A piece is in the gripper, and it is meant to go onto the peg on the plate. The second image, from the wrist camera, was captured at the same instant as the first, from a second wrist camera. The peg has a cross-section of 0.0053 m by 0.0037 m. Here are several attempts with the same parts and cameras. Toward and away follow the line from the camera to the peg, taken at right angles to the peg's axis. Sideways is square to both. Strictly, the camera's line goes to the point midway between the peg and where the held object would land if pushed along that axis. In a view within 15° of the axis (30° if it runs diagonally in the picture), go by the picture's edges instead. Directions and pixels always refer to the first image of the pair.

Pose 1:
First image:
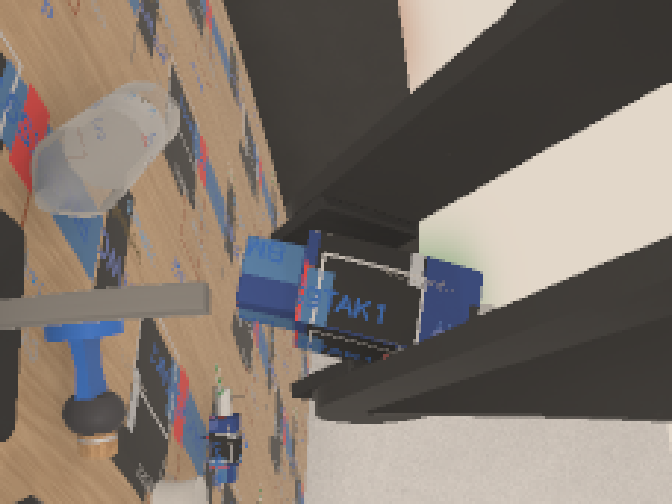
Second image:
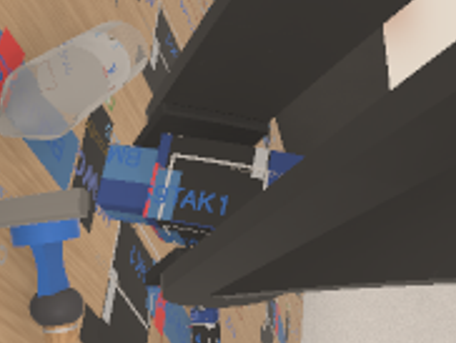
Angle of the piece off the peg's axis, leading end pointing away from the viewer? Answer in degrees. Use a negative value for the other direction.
-3

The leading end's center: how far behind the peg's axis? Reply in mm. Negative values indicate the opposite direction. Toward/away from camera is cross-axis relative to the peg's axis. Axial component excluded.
-2

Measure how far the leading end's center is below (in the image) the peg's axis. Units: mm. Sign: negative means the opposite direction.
-3

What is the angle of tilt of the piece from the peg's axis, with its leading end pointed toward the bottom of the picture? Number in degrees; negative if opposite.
-14
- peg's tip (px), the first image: [207, 298]
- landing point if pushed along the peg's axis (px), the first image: [203, 279]

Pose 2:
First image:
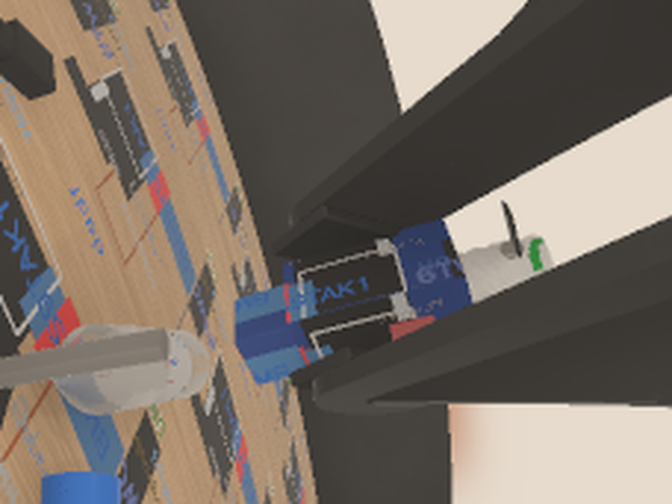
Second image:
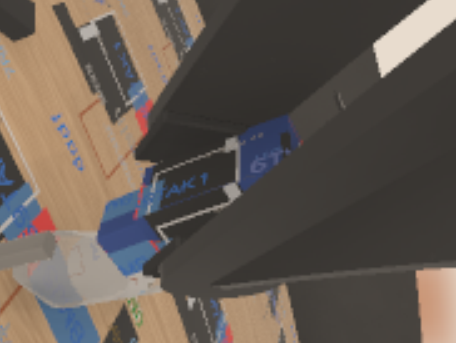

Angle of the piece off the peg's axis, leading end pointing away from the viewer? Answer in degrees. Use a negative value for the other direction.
3

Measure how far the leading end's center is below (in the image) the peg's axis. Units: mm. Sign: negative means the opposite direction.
2

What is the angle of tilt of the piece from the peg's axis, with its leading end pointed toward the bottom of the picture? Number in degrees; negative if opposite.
8
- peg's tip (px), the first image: [165, 344]
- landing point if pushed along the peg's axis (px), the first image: [167, 353]

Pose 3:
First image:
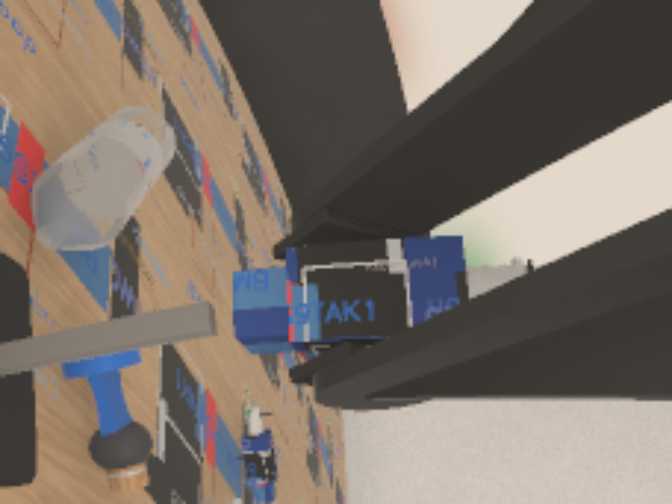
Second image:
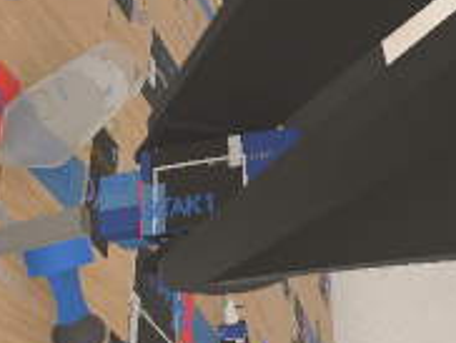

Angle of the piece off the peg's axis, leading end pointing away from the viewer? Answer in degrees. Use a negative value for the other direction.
5

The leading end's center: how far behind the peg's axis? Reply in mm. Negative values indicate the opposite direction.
2

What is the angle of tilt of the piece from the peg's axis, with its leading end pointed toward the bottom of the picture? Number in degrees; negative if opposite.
-4
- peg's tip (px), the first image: [212, 318]
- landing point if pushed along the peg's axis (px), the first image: [216, 317]

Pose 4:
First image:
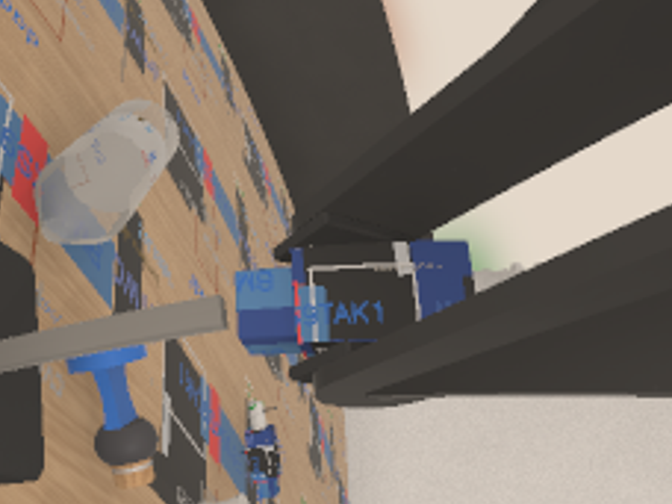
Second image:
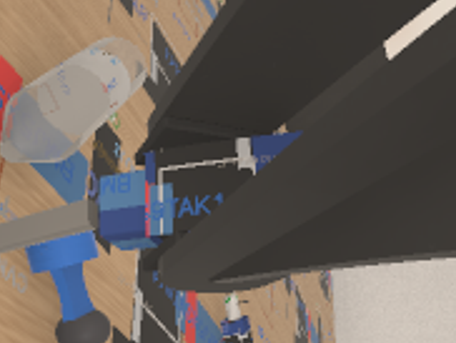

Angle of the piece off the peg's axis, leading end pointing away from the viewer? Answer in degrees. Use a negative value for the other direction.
-2

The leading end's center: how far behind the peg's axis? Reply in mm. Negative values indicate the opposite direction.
2

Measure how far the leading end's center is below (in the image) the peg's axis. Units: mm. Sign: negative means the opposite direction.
1

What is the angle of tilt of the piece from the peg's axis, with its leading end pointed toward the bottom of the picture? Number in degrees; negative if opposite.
-5
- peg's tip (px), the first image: [223, 312]
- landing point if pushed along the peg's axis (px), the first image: [227, 316]

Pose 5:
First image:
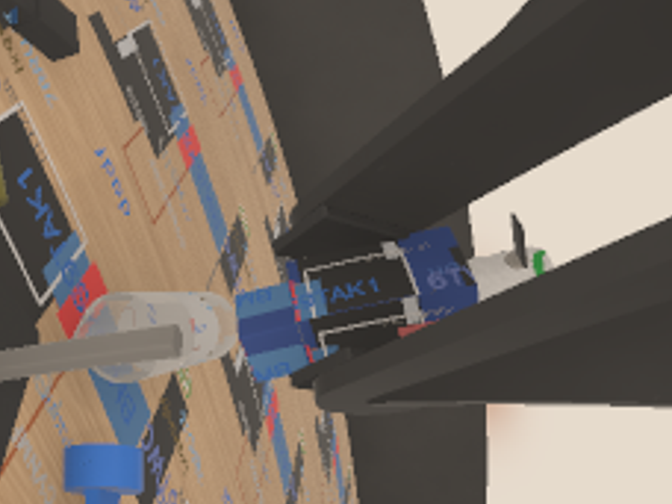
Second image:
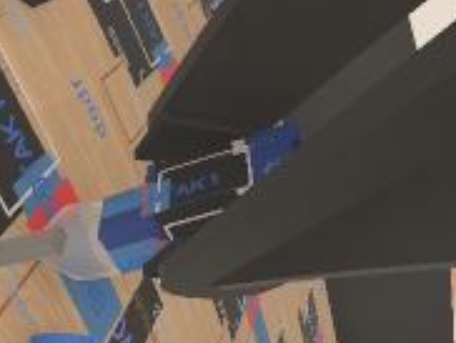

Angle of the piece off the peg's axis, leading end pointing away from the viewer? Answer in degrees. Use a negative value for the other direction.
-7

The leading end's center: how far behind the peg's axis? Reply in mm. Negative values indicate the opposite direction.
-1

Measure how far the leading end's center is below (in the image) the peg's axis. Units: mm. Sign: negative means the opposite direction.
1

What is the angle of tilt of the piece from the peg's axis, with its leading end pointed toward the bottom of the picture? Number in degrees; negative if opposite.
8
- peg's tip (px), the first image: [178, 340]
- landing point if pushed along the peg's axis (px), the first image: [176, 345]

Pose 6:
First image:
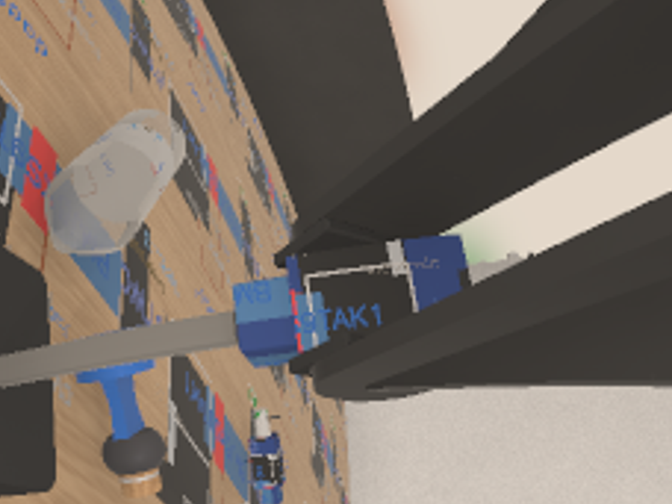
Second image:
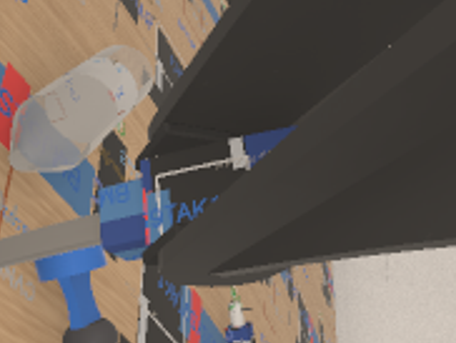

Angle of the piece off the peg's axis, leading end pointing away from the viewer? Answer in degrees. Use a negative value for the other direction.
0

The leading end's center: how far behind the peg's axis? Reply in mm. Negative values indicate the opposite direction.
0

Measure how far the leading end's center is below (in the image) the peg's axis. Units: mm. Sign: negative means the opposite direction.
0

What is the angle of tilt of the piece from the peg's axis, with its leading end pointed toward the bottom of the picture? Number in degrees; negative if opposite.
0
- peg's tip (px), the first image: [236, 328]
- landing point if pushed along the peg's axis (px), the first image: [236, 328]
